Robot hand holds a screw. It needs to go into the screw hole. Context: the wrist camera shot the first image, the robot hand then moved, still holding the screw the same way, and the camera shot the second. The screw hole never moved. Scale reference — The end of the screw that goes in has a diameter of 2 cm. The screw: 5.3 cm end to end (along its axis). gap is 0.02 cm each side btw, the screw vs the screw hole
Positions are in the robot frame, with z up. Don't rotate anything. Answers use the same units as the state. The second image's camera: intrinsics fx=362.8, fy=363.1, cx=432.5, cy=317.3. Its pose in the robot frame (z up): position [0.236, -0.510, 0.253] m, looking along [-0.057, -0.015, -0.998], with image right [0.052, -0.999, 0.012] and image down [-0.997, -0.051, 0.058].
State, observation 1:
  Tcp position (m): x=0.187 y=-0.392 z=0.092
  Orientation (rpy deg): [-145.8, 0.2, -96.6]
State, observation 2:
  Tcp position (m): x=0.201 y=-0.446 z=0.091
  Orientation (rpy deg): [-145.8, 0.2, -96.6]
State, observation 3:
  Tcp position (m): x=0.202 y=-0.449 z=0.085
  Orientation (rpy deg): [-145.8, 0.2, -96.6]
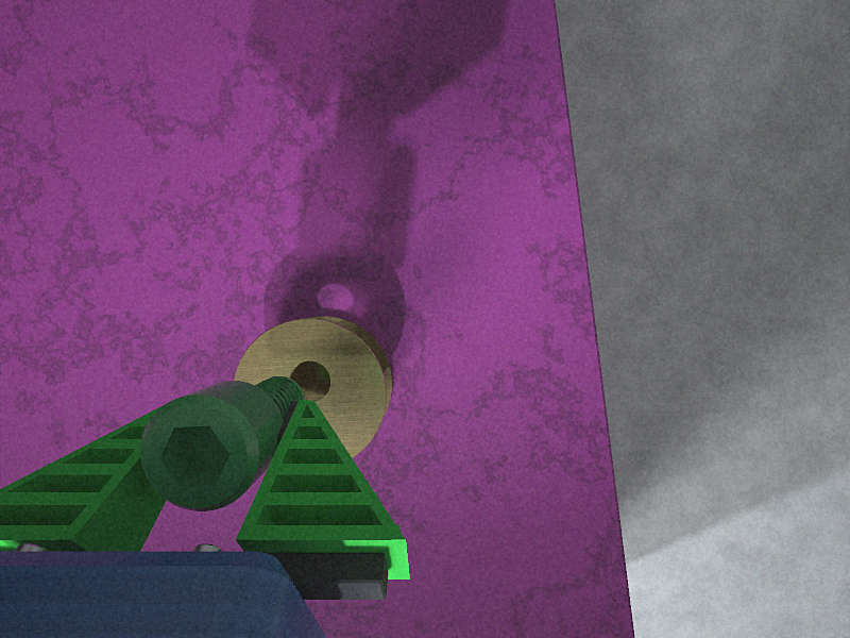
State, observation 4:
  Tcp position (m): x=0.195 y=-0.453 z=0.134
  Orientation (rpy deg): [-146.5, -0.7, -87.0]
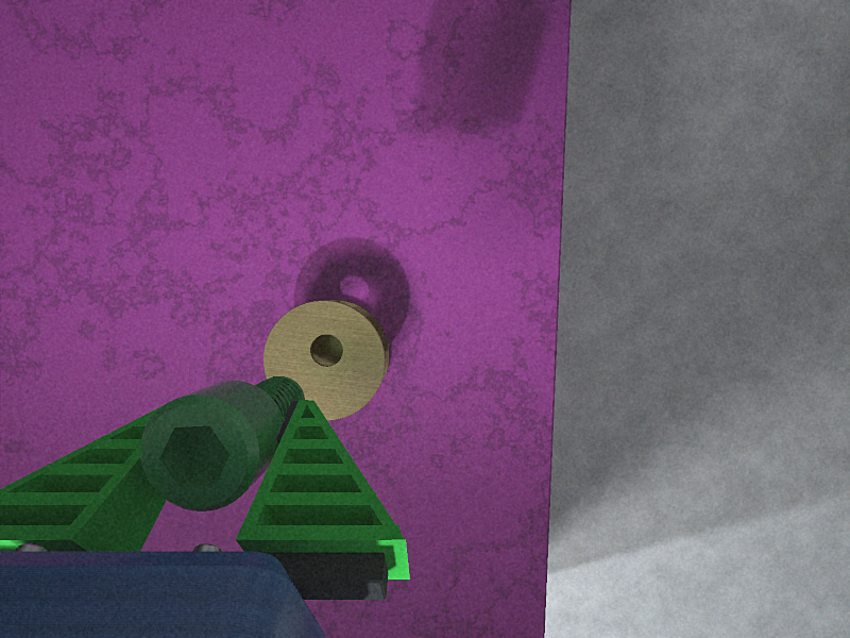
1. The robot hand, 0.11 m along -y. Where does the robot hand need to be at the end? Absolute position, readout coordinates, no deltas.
x=0.195 y=-0.563 z=0.134
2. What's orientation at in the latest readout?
[-146.5, -0.7, -87.0]
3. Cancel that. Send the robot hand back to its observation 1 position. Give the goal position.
x=0.187 y=-0.392 z=0.092
